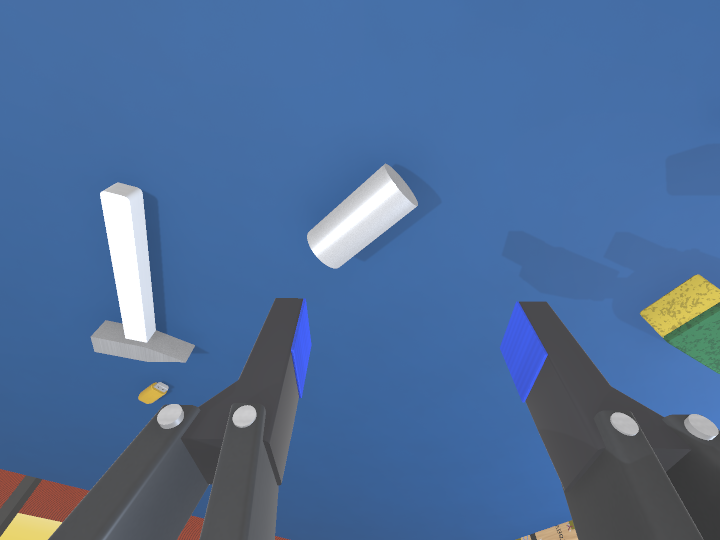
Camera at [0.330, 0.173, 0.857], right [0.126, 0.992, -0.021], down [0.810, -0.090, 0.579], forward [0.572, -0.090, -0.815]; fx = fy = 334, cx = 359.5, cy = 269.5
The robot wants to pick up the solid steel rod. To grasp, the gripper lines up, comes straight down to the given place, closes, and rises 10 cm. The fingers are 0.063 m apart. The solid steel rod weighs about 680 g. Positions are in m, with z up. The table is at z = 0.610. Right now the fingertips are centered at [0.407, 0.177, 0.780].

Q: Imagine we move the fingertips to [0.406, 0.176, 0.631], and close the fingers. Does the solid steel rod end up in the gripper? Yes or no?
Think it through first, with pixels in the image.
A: Open fingertips: [339, 167] and [432, 167]
Their height above the table: 0.021 m
Way in: clear.
The fingers overlap it by 0.016 m from their tips.
They meet a corner or a slope.
That's too steep for friction to hold.
Answer: No

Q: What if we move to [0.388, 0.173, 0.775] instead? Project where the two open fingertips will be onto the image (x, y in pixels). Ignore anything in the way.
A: [284, 265] and [494, 268]

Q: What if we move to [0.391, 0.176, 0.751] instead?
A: [309, 236] and [483, 237]

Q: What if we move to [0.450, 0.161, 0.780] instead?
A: [292, 403] and [451, 406]
